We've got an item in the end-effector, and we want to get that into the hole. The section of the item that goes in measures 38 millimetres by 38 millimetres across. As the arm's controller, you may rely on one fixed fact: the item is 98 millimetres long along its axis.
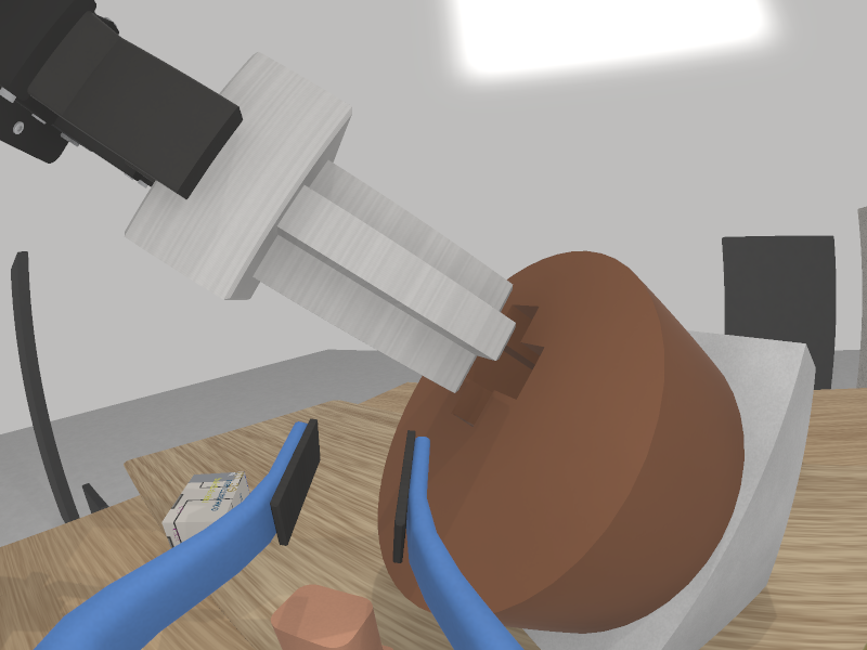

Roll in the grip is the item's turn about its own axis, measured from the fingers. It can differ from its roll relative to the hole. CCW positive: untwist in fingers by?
-3°

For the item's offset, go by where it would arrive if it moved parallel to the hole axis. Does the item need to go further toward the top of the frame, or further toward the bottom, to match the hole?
Further toward the bottom

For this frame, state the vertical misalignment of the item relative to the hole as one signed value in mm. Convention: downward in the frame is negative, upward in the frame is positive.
+3.7 mm

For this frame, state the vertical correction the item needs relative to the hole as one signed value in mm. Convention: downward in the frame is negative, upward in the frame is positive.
-3.7 mm
